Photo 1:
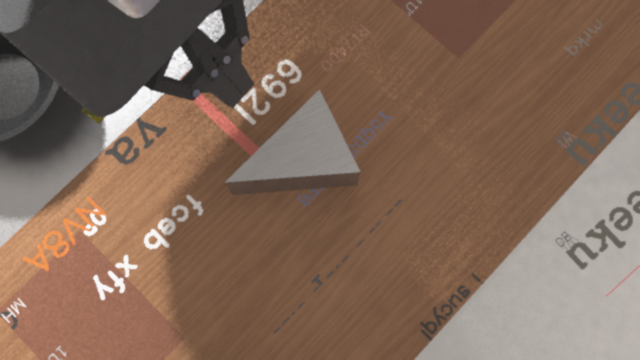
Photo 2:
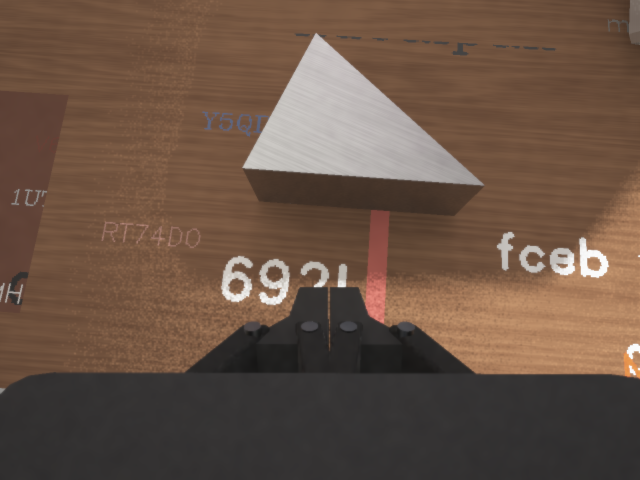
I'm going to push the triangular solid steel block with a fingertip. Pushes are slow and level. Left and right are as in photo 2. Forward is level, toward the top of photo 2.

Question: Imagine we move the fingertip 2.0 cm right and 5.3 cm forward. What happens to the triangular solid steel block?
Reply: It slides, and turns counterclockwise by about 20° (seen from above).

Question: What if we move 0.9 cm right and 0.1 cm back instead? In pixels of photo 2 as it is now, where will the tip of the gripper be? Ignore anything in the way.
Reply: [357, 305]
